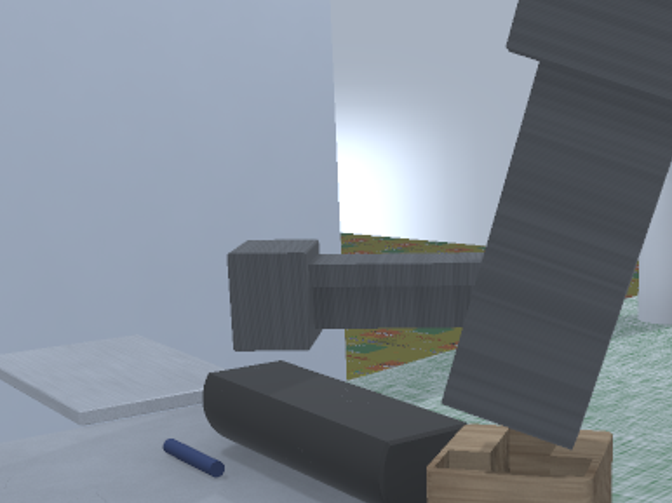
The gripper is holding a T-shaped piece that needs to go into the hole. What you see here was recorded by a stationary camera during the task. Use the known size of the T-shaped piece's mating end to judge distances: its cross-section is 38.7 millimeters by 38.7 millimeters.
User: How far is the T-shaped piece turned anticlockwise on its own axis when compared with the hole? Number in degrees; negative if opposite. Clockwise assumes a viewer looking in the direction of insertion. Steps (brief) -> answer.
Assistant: Across its lower end, its midline runs from (457, 381) to (582, 425)
Matched to the hole, that would run from (457, 381) to (582, 426)
So it's rolled about 1° anticlockwise
Answer: 1
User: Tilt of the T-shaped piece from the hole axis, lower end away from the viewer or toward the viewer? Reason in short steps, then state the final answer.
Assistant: If it were straight, the T-shaped piece would be seen about 75° from end-on
It's seen about 68° from end-on
Its top leans 75 - 68 = 7° toward the viewer, so its lower end points away from the viewer
Answer: Away
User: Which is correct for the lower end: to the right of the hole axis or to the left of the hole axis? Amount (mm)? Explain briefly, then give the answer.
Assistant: Lower end at (519, 403), hole at (523, 449)
Gap along the axis ≈ 14.0 mm
Pushed straight in, it lands at (519, 449)
Its miss has a component of 3.6 px to the left
Scale that way ≈ 3.4 px/mm
Offset = 3.6 / 3.4 = 1.1 mm
Answer: Left, 1.1 mm
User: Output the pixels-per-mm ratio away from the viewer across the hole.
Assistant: 1.0
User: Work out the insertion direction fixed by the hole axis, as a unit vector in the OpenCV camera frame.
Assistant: [0.01, 0.97, 0.26]
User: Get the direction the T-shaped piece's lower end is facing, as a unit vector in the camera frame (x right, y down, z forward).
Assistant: [-0.27, 0.88, 0.38]
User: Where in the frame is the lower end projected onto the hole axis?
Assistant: (523, 403)
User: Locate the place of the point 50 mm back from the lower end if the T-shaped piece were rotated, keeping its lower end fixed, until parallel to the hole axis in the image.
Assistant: (518, 231)
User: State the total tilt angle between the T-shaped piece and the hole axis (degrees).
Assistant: 18°
